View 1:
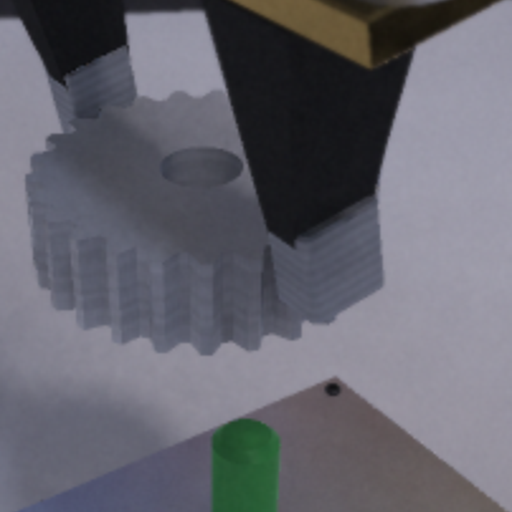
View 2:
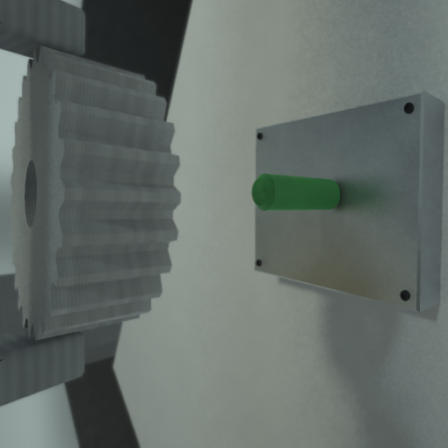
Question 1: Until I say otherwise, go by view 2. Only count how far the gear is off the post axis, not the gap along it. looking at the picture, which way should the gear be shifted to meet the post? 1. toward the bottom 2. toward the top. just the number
2
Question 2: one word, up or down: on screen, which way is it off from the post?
down
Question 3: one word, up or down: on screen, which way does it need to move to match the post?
up
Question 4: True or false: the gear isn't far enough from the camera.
True
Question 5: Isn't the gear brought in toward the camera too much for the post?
Yes
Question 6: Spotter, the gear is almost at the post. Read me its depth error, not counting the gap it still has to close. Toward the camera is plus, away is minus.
+8.3 mm
